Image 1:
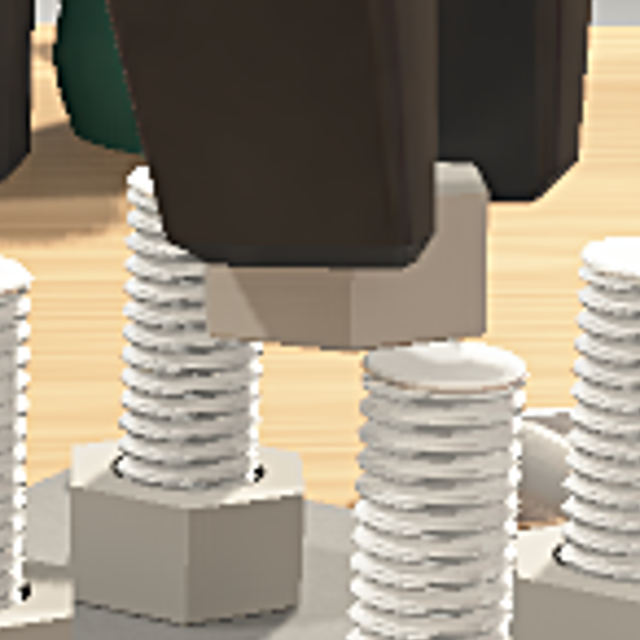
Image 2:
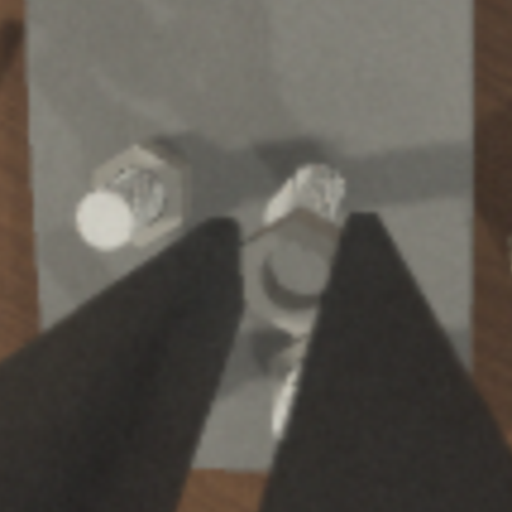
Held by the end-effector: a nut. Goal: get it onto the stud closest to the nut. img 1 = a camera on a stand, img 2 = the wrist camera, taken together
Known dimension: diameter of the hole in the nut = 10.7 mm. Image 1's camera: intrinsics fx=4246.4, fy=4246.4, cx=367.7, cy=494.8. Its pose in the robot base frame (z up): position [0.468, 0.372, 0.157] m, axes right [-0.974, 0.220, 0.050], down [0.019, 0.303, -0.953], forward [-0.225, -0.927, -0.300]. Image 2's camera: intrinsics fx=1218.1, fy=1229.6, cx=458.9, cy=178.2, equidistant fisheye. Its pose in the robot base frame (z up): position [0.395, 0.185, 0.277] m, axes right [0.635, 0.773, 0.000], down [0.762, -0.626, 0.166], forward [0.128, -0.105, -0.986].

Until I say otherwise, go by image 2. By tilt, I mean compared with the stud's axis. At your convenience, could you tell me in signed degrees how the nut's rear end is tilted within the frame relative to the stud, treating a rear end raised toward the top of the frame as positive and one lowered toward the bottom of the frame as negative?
-4°
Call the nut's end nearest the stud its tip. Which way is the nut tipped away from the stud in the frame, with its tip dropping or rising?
rising
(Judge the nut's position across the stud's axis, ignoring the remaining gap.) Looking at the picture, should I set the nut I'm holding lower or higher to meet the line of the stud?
higher
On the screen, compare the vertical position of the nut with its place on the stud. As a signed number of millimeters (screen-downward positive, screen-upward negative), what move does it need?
-6 mm
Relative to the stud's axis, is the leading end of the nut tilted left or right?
right
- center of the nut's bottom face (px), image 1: (343, 322)
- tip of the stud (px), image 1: (444, 360)
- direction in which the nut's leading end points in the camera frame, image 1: [-0.01, 0.97, 0.23]
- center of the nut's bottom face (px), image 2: (304, 261)
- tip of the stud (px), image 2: (295, 221)
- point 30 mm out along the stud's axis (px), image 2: (265, 267)
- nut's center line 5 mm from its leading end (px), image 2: (298, 271)
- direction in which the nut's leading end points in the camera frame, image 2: [0.04, -0.23, 0.97]
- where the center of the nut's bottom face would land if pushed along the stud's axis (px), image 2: (305, 259)
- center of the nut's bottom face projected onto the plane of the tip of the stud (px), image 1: (341, 348)
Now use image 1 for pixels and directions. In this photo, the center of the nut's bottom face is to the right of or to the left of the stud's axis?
left
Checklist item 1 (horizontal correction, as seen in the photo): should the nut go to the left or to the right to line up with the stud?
Right
